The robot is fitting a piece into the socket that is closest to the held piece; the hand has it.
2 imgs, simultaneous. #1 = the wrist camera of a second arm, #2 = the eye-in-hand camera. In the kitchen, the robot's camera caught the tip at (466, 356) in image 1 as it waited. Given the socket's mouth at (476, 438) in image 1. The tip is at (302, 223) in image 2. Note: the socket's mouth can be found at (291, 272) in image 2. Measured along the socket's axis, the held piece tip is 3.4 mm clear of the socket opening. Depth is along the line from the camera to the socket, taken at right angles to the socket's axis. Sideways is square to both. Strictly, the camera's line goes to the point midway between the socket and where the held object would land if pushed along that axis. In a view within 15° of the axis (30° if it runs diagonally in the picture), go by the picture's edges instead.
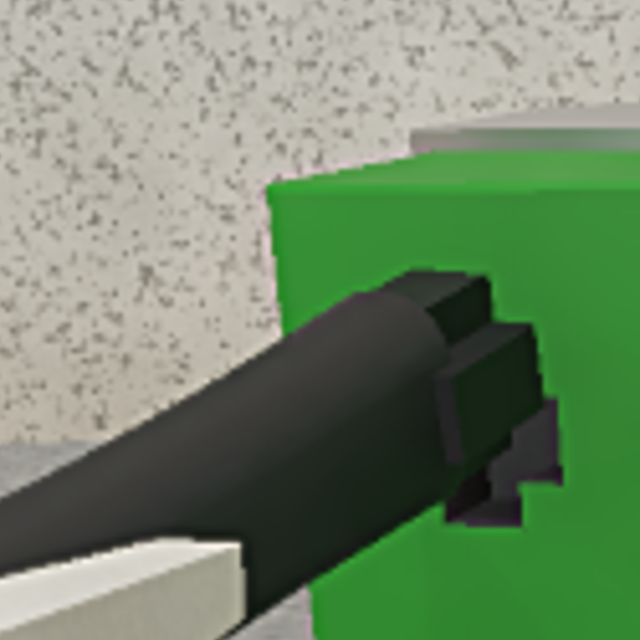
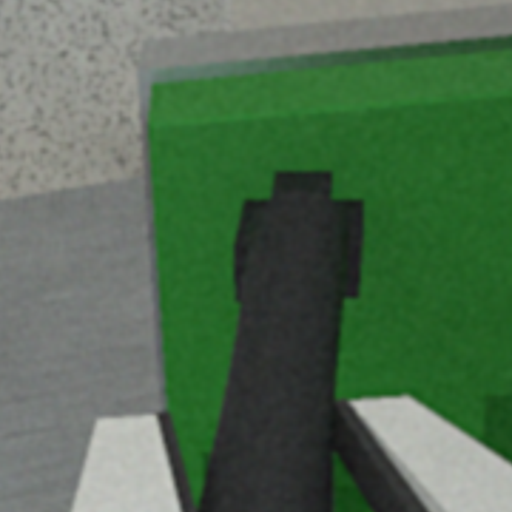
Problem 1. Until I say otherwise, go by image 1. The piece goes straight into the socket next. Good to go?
Not yet. Tilt the piece's rear end 6° toward the top of the picture and 12° nearer to the camera, pivoting on its tip. Shift the piece 7.4 mm toward the bottom of the picture and 4.5 mm further from the camera. Then push it straight in.

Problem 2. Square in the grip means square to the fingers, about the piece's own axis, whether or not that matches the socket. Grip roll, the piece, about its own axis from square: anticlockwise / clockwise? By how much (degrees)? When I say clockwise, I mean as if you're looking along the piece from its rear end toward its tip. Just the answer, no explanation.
2° anticlockwise
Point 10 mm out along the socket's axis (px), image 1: (430, 460)
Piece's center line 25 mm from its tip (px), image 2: (292, 310)
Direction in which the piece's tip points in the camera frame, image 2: [0.22, -0.61, 0.76]
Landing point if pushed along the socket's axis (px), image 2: (299, 216)
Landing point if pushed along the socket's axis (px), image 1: (481, 350)
